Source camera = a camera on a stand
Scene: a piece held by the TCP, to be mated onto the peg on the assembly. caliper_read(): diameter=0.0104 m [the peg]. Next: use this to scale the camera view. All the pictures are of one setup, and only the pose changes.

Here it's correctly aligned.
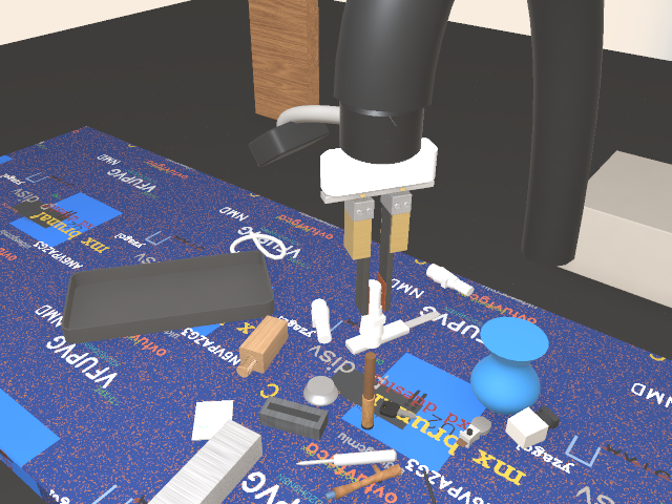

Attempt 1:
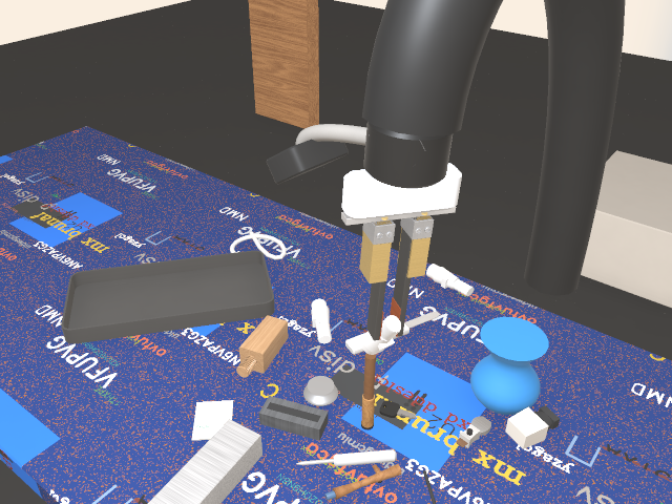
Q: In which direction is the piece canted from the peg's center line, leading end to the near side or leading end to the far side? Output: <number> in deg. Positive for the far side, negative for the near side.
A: +31

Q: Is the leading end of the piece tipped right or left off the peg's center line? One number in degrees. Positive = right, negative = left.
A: -16

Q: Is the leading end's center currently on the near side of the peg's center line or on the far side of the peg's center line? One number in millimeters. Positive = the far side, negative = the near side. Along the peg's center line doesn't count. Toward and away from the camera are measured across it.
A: -0.3

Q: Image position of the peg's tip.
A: (370, 355)

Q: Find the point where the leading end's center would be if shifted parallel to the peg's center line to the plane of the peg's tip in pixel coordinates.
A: (370, 355)

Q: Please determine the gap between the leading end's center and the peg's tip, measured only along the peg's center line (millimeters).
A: 14.1

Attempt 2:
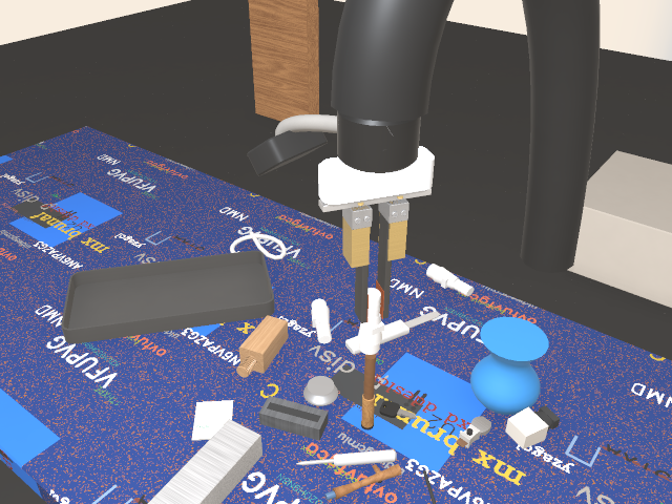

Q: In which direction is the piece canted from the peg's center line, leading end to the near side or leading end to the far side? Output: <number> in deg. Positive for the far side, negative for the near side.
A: +2

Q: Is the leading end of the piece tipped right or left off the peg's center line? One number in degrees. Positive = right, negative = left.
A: -1

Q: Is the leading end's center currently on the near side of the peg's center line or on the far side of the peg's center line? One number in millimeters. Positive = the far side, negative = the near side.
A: -0.1

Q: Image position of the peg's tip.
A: (370, 355)

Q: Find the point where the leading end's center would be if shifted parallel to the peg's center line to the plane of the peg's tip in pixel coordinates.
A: (368, 355)

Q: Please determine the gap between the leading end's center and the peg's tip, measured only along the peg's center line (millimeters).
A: 10.0

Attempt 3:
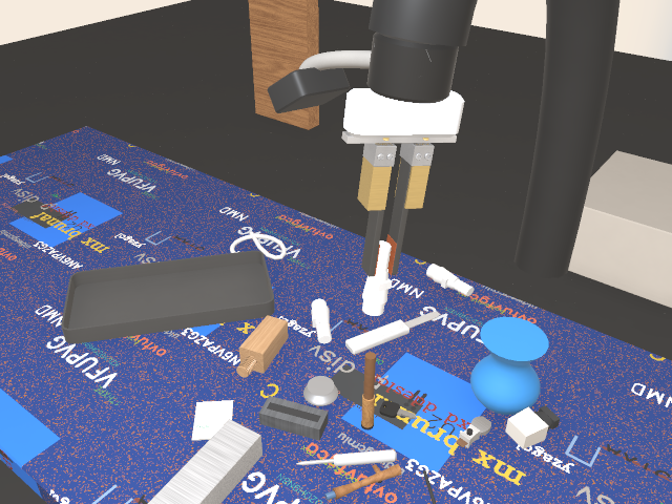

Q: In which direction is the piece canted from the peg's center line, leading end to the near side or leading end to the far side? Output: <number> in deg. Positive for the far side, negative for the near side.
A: -6

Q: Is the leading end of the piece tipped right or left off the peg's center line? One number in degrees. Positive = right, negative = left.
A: -5

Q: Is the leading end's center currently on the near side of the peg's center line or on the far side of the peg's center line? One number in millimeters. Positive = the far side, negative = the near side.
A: -5.0

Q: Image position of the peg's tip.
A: (370, 355)

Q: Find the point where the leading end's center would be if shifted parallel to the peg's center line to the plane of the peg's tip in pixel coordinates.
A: (370, 359)

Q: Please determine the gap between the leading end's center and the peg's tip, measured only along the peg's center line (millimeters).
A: 59.4

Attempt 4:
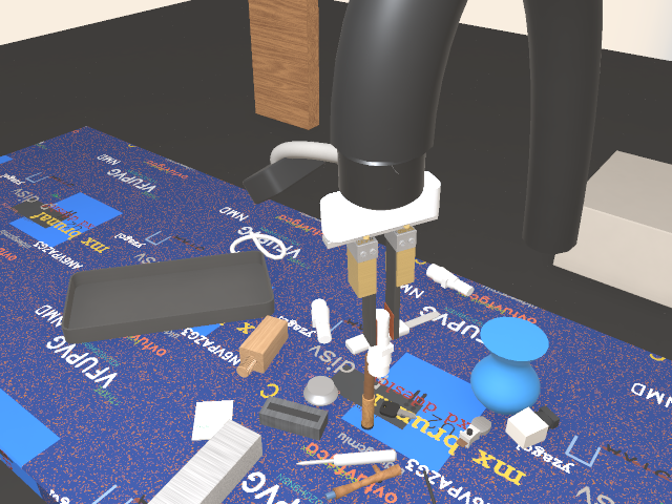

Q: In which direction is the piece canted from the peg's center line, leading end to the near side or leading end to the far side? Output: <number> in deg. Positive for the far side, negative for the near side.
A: 0

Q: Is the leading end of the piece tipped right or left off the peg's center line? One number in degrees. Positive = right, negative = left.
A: 0

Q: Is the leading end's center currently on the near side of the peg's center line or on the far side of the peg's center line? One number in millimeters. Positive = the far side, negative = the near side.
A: -20.3

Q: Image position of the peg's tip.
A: (370, 355)

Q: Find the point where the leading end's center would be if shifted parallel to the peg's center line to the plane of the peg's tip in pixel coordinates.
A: (378, 371)

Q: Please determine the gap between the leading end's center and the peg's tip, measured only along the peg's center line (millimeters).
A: 1.3

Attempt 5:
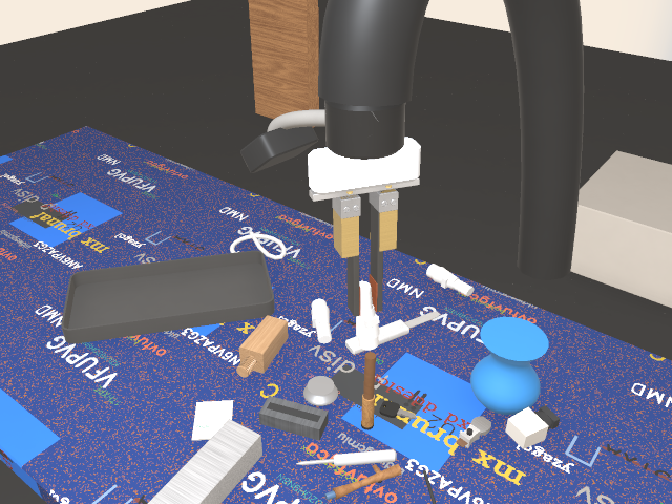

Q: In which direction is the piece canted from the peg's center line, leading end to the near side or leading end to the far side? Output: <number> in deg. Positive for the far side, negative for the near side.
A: -2

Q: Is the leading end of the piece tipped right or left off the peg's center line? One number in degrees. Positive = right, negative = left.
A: +6

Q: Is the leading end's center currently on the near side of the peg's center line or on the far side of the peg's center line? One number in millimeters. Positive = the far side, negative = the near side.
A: +4.0

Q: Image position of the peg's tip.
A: (370, 355)

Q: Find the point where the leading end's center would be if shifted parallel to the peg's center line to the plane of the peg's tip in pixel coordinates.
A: (368, 352)

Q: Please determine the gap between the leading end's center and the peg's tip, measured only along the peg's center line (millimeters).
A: 11.2

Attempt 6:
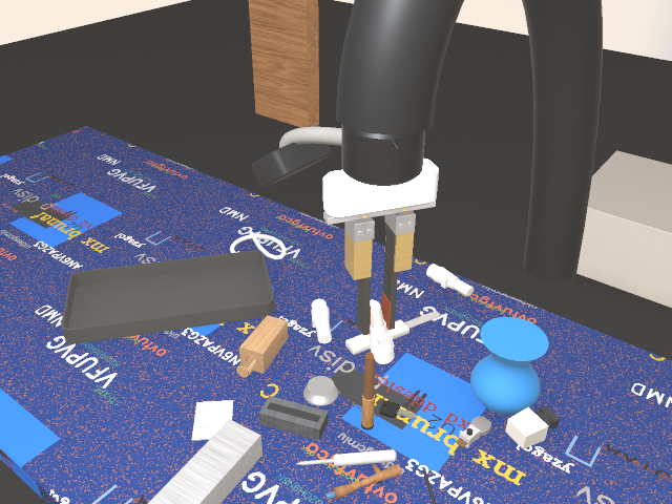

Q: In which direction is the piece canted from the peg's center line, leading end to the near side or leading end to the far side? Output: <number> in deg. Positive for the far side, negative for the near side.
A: +5

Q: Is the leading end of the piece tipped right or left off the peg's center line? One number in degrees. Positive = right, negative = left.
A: +11

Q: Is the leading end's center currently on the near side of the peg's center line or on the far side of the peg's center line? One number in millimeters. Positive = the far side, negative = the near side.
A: -2.8

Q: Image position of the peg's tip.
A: (370, 355)

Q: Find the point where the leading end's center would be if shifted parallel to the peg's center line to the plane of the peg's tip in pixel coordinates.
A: (384, 358)

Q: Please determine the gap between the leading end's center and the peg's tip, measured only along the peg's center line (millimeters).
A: 2.4

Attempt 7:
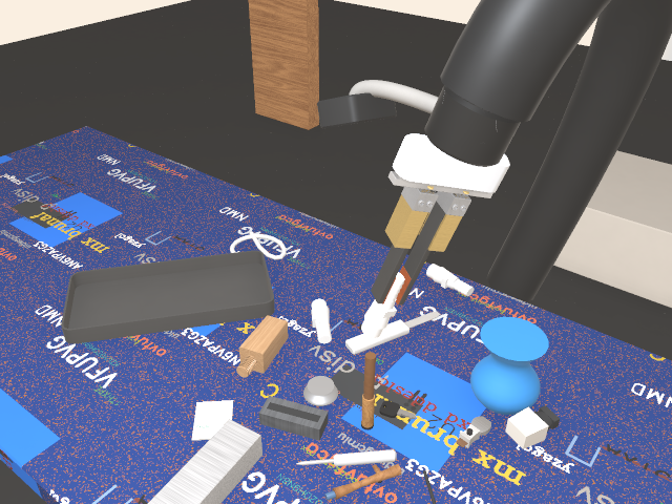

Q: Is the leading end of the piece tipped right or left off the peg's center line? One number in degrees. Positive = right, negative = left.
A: -19

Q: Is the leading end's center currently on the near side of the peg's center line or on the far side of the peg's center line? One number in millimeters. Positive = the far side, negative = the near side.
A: +1.6

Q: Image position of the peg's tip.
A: (370, 355)

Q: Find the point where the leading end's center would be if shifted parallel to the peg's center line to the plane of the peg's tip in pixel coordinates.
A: (369, 354)

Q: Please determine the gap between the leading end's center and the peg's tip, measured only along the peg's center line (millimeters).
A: 29.7
